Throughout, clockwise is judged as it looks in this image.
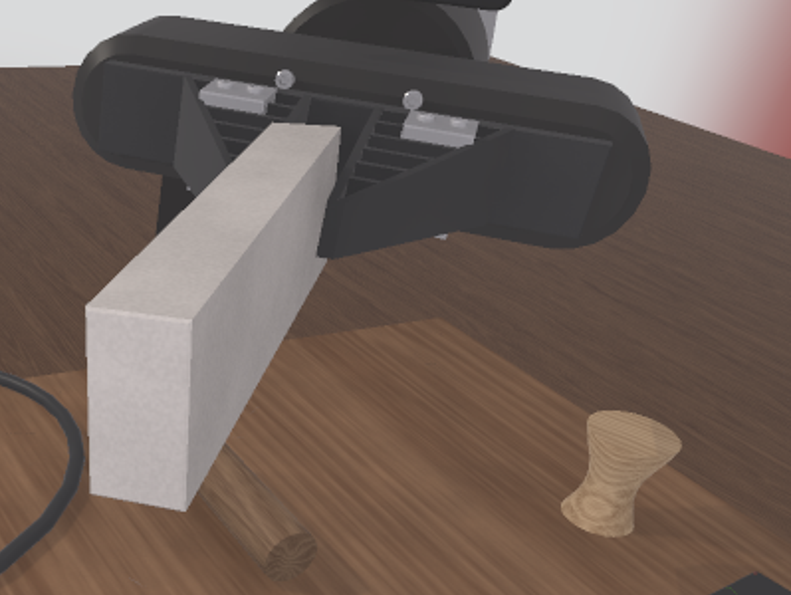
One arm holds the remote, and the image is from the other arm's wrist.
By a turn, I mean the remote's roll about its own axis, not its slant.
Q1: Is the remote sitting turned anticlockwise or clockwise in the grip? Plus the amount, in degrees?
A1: anticlockwise, 6 degrees
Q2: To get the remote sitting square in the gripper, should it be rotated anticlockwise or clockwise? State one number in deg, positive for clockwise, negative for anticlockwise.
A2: 6
